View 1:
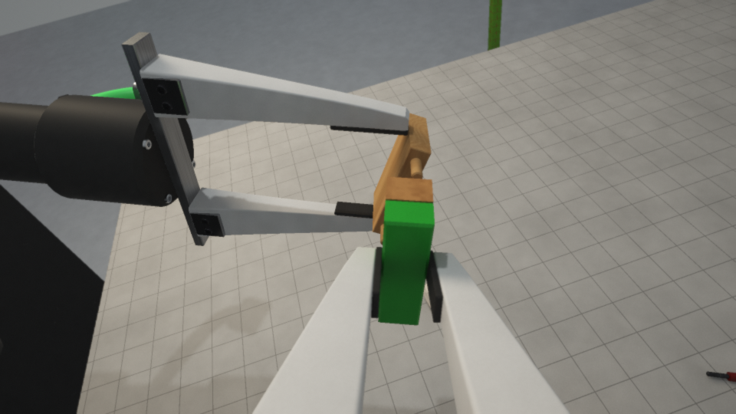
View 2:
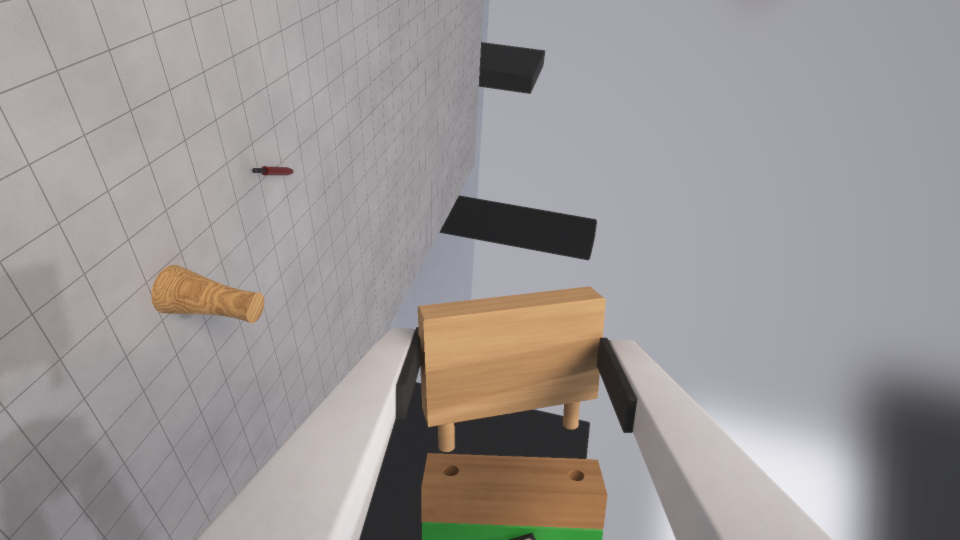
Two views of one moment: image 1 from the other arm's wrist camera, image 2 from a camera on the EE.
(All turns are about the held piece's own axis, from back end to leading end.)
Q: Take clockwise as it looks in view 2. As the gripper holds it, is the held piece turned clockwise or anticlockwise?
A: anticlockwise

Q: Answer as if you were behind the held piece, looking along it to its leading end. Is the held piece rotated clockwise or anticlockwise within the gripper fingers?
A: anticlockwise

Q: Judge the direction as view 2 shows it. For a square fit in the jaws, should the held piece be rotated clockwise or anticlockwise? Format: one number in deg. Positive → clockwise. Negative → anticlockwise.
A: 17

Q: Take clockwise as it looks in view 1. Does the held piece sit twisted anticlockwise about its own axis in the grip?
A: no
